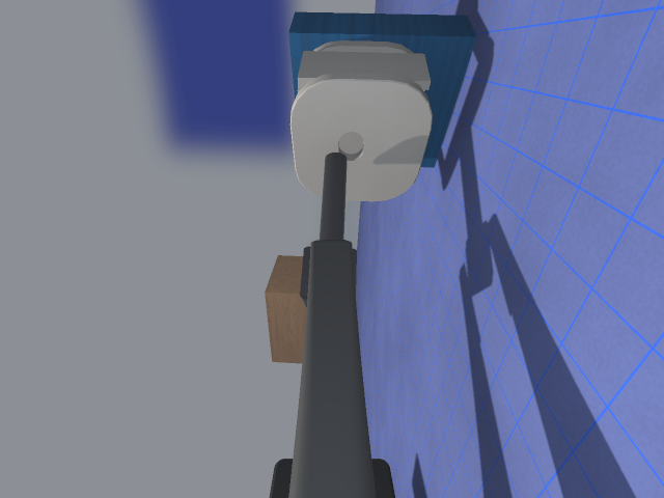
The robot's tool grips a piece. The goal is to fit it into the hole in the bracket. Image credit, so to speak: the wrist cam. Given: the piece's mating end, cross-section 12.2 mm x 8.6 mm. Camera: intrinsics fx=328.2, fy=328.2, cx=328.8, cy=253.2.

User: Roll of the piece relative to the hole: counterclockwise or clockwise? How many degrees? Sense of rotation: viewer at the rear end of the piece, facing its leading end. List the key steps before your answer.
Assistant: Across its leading end, its midline runs from (325, 162) to (347, 162)
Matched to the hole, that would run from (325, 162) to (347, 162)
So it's rolled about 0°
Final answer: 0°
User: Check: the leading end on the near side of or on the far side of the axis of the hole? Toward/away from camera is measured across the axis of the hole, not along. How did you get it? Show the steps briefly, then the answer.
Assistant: Leading end at (336, 162), hole at (351, 146)
Gap along the axis ≈ 4.9 mm
Pushed straight in, it lands at (336, 154)
Its miss has a component of 8.0 px to the far side
Scale that way ≈ 2.12 px/mm
Offset = 8.0 / 2.12 = 3.8 mm
Final answer: Far side
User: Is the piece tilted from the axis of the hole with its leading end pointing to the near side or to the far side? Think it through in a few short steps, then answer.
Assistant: Leading end at (336, 162)
30 mm back along its center line: (332, 232)
If it were straight, that would be at (331, 221)
The difference has a component of 14.0 px to the far side
At about 1.85 px/mm, that's 14.0 / 1.85 = 7.6 mm
Its rear end leans asin(7.6 / 30) = 15° that way, so its leading end points to the near side
Final answer: Near side
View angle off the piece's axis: 54°
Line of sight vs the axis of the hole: 37°
